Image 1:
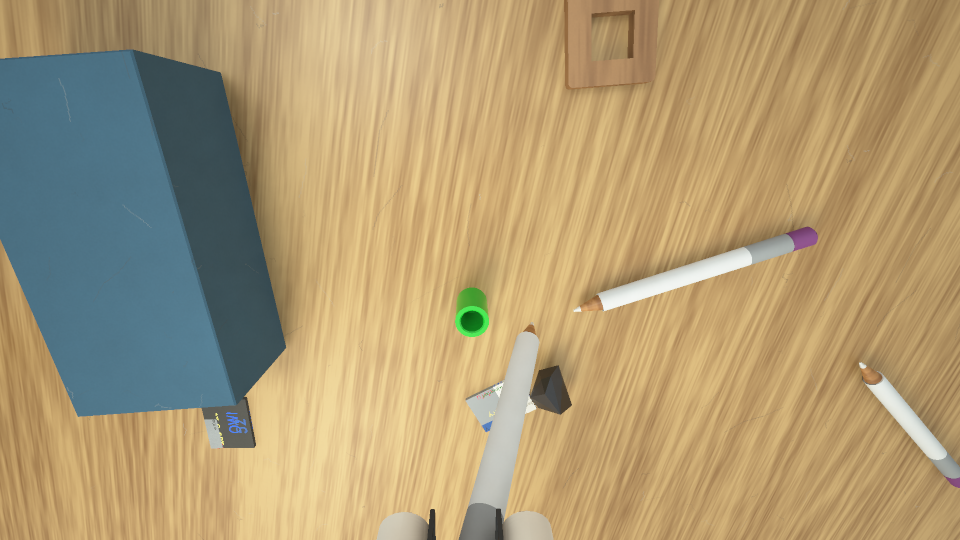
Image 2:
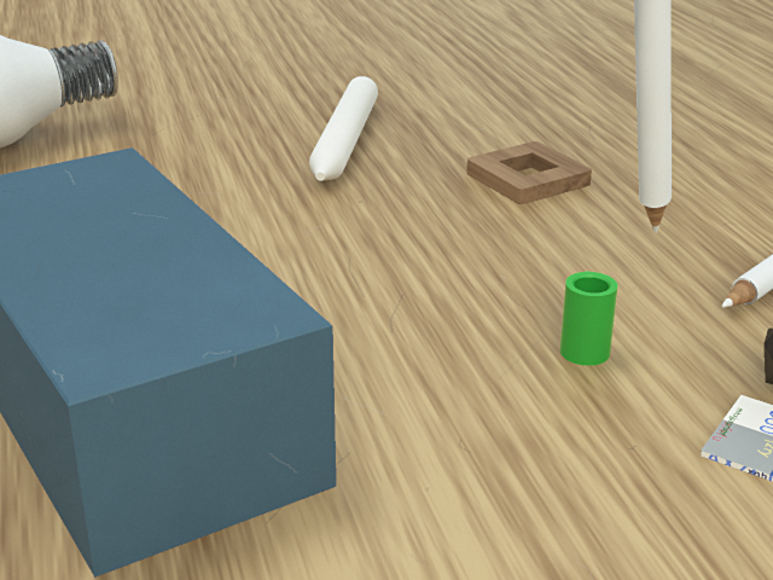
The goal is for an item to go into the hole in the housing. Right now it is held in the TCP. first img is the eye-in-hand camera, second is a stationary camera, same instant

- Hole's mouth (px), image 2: (591, 283)
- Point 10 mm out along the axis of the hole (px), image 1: (472, 331)
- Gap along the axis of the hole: 10 mm
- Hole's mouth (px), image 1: (472, 321)
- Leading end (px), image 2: (655, 231)
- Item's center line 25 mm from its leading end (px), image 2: (654, 168)
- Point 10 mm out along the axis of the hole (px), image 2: (594, 253)
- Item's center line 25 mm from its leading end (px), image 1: (523, 358)
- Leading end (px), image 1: (532, 322)
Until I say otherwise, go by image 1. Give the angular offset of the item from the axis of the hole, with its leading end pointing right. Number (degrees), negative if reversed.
17
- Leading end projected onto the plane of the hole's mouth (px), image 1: (529, 313)
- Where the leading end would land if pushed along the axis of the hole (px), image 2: (652, 260)
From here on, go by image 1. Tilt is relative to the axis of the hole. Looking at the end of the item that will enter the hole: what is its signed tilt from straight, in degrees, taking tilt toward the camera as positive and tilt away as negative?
6°
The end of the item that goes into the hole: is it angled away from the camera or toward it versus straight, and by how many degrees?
Toward the camera, 6°
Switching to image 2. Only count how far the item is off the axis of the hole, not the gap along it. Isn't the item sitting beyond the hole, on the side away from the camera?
Yes
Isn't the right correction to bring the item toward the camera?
Yes
